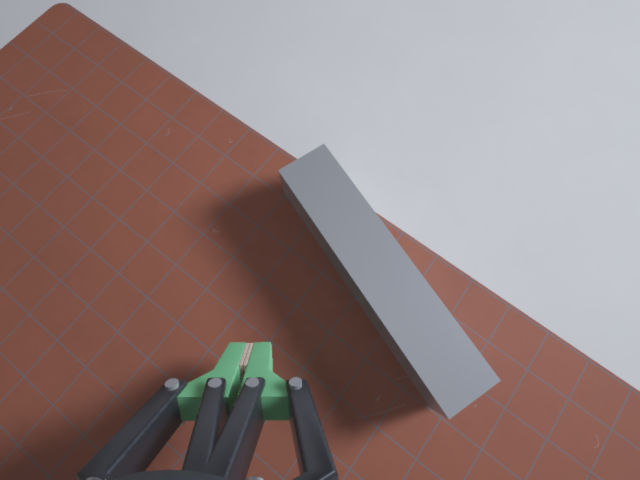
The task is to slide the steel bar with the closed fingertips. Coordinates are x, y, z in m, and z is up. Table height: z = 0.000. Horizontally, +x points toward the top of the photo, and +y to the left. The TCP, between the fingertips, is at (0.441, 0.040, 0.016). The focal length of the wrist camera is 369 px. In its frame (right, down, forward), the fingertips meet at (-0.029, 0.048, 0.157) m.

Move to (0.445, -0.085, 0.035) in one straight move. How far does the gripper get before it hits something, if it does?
About 0.051 m
